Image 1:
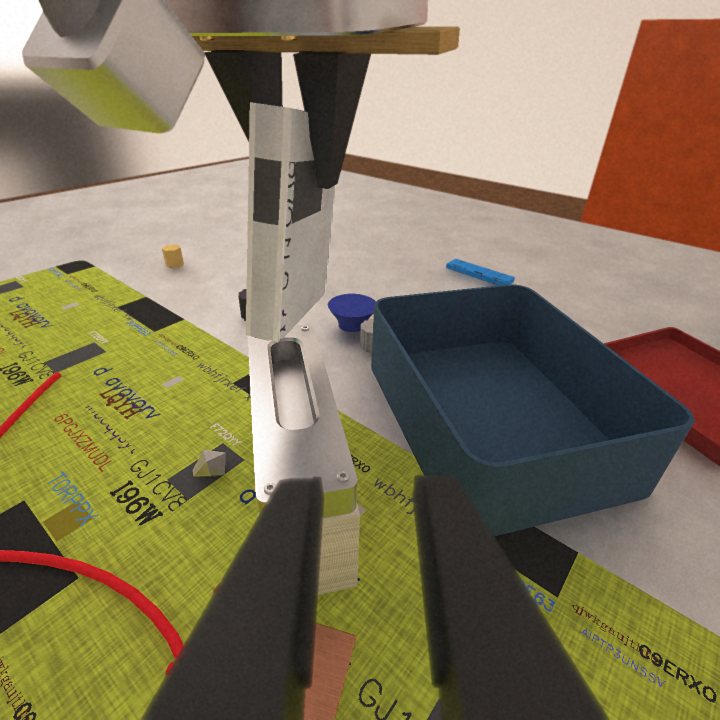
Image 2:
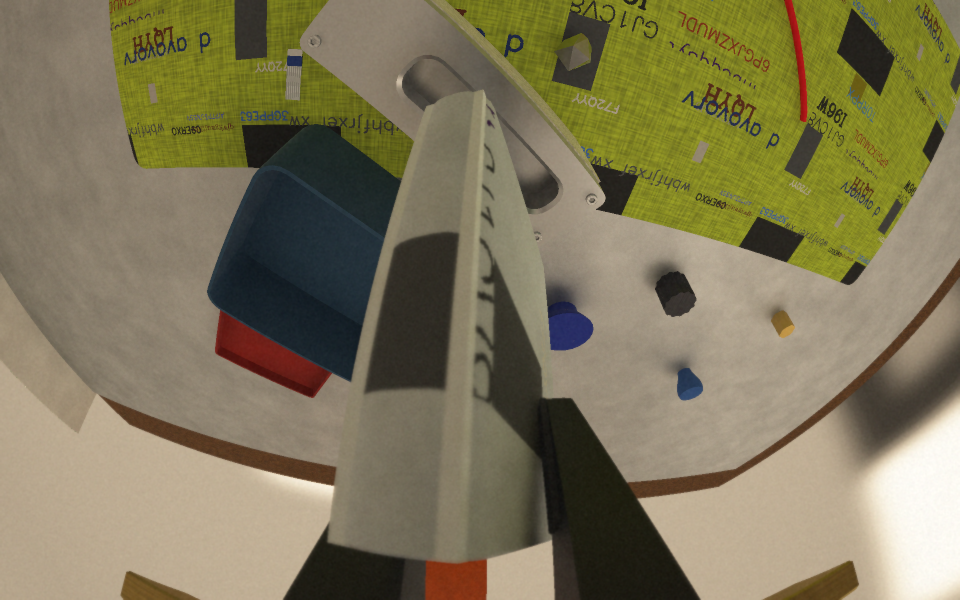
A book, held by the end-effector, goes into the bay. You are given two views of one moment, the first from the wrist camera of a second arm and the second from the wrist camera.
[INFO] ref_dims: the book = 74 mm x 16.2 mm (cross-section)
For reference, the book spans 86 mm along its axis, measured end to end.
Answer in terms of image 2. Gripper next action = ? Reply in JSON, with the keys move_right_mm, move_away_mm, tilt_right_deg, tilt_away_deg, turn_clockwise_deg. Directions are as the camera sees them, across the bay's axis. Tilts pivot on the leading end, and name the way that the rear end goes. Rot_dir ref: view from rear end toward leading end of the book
{"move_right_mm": -2.9, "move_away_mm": -7.8, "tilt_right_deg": 2, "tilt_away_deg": -10, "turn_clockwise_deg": -26}
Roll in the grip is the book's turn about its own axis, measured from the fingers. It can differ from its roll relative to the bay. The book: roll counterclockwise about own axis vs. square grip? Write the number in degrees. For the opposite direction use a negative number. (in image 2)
+16.5
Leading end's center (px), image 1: (290, 310)
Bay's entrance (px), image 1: (290, 377)
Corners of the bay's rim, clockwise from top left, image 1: (269, 340), (298, 337), (318, 423), (280, 429)
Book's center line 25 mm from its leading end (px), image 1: (294, 260)
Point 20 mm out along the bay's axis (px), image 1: (288, 344)
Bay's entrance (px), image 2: (486, 139)
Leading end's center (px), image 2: (497, 206)
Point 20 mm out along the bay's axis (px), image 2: (486, 161)
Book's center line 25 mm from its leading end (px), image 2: (497, 272)
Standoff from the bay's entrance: 35 mm
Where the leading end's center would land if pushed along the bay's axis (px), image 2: (494, 159)
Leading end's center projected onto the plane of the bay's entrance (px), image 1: (294, 367)
